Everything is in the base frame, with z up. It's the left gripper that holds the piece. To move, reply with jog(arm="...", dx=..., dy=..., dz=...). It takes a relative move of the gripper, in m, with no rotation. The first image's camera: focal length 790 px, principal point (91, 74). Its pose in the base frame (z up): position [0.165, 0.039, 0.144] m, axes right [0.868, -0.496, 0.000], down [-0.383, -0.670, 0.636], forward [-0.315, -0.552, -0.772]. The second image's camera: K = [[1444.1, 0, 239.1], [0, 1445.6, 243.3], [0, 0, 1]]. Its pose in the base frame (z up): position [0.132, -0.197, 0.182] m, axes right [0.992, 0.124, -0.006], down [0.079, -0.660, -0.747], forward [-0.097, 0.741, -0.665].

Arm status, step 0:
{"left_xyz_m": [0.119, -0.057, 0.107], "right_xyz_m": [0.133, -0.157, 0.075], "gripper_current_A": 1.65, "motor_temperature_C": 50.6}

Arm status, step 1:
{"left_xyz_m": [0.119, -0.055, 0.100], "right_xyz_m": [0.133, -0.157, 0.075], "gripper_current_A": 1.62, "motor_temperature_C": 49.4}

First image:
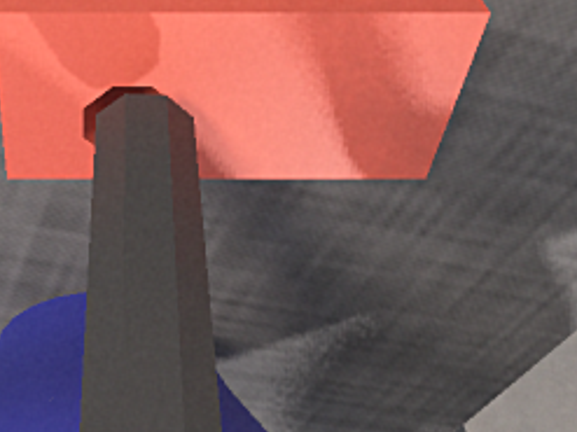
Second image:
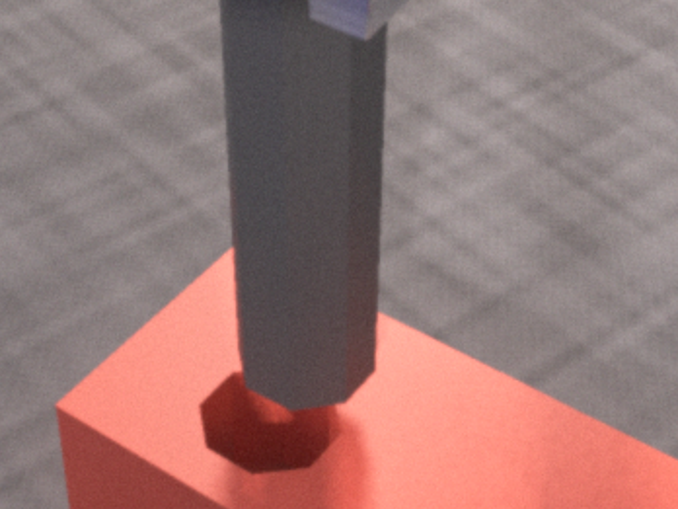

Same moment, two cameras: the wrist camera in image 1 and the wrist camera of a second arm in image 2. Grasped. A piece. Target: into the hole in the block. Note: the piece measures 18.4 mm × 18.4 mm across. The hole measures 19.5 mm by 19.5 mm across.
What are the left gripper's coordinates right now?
[0.119, -0.055, 0.100]
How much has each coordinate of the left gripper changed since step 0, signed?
[0.000, 0.002, -0.007]
